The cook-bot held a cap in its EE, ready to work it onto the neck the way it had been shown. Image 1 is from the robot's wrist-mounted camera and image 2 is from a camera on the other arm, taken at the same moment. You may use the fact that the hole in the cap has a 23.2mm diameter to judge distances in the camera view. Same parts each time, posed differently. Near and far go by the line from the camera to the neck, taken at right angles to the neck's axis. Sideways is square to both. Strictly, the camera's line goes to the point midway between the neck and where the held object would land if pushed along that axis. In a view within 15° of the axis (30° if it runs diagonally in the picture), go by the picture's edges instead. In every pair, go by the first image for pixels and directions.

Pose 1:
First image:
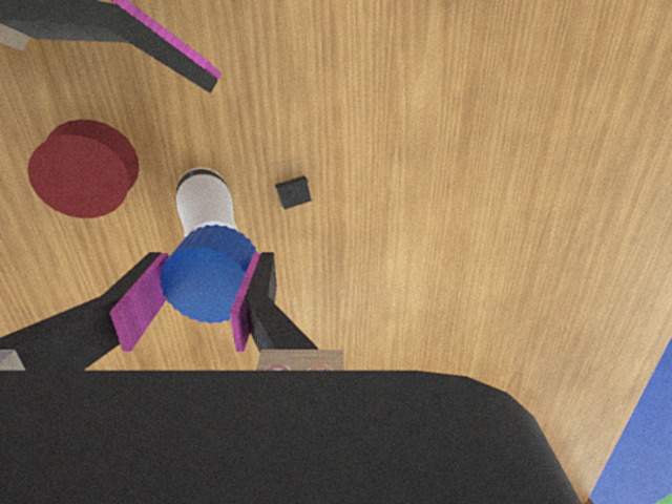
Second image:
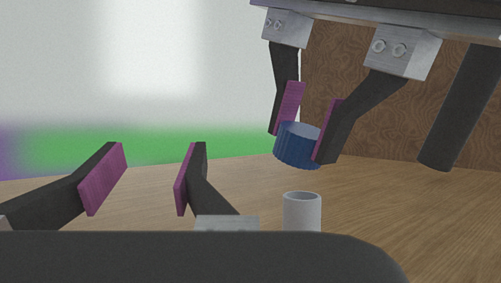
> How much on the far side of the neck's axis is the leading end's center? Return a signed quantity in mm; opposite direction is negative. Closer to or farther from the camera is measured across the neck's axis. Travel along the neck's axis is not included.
-4.4
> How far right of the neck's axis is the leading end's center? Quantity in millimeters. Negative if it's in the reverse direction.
1.0
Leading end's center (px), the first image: [220, 261]
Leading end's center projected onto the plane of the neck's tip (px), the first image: [214, 236]

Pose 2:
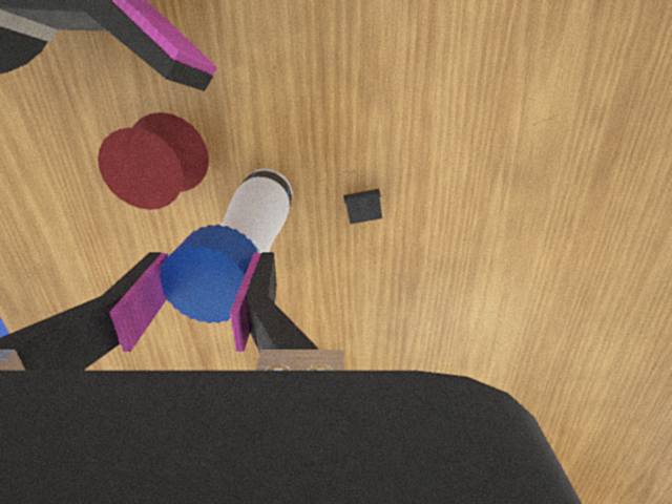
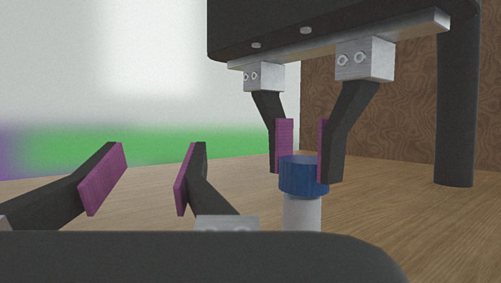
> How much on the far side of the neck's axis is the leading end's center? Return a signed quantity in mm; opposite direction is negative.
-0.4
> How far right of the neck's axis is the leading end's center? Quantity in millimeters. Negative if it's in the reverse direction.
-3.6
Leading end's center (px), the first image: [221, 261]
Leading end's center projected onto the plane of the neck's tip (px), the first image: [225, 254]

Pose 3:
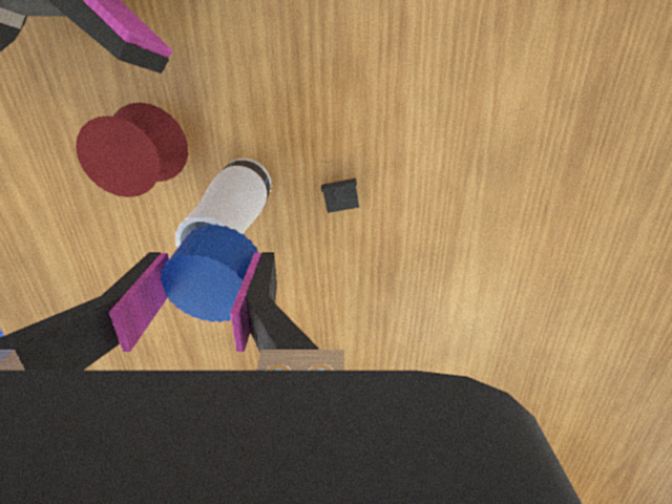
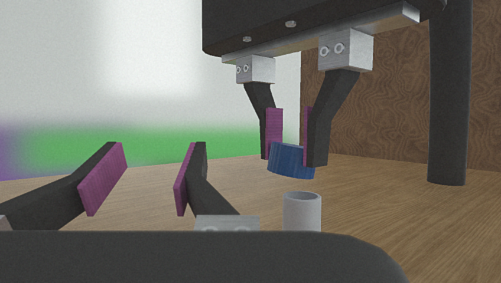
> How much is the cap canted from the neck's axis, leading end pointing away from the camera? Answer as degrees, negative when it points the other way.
-10
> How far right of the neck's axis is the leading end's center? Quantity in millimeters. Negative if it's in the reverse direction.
8.2
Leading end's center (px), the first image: [222, 258]
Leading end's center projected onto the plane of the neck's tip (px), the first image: [230, 244]

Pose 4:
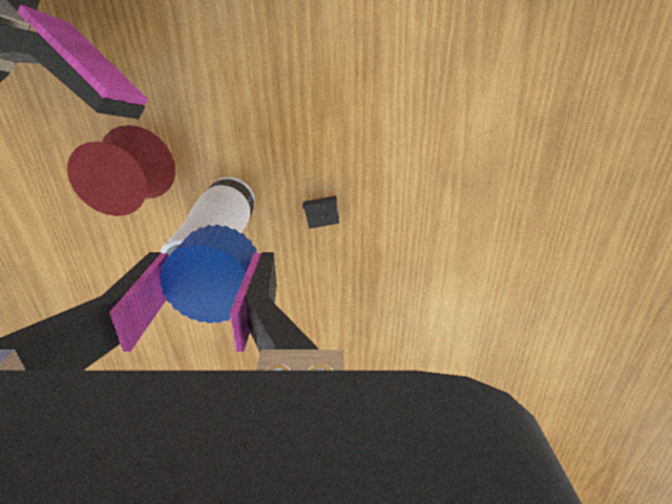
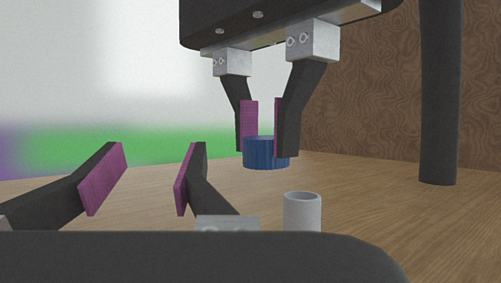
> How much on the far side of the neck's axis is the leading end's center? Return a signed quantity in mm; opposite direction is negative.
-19.7
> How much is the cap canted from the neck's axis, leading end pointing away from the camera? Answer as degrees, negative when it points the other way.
2
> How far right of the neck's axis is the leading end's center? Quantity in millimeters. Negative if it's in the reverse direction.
10.2
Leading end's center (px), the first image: [220, 261]
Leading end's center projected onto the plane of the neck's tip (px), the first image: [231, 241]
